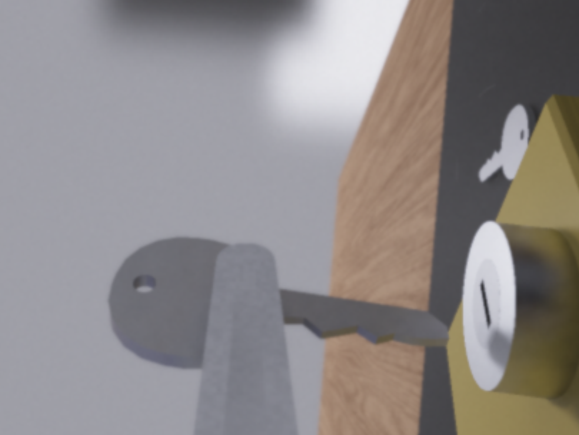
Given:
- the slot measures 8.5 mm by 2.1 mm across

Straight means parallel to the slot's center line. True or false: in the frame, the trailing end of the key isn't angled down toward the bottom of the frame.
True
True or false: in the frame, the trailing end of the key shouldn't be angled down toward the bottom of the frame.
False
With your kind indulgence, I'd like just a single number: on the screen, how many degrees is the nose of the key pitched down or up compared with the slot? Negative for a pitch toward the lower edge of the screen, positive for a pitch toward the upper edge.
-2°
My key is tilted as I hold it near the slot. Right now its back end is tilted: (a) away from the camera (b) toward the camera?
b
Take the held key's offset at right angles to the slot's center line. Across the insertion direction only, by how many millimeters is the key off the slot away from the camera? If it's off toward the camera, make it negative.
+4.0 mm
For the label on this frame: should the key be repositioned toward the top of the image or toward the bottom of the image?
Top
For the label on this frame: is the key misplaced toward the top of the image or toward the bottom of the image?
Bottom
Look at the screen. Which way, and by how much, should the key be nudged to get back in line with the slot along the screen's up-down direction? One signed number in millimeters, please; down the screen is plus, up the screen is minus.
-6.0 mm
